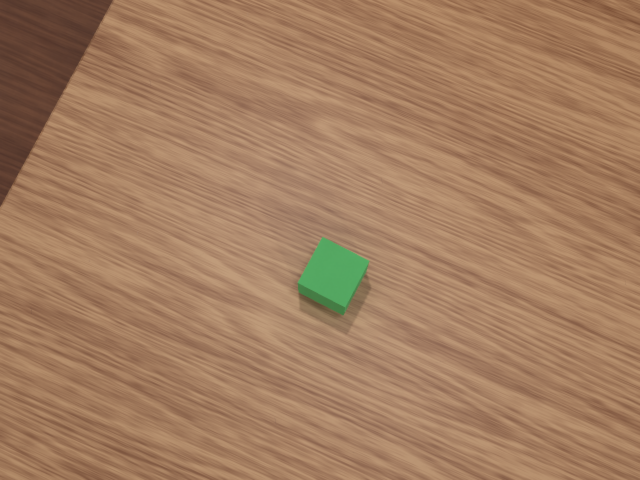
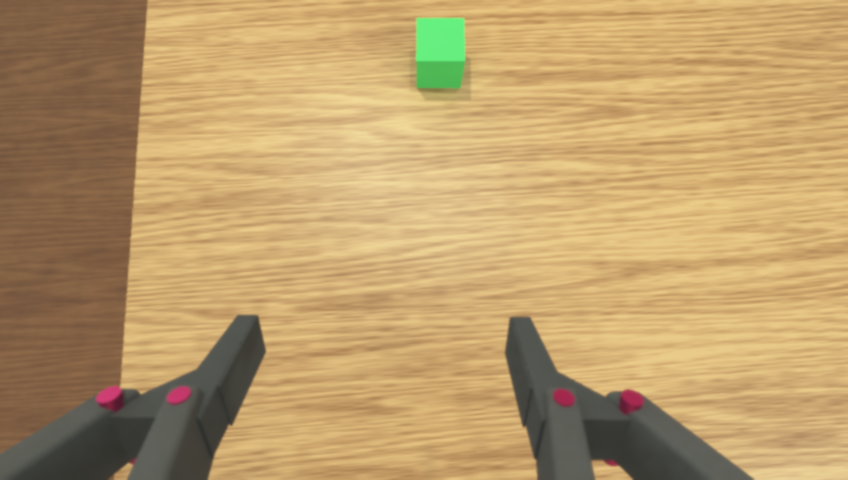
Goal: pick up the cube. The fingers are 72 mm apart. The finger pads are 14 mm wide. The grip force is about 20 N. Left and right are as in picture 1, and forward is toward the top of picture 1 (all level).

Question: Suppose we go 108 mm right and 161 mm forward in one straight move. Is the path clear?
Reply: Yes.
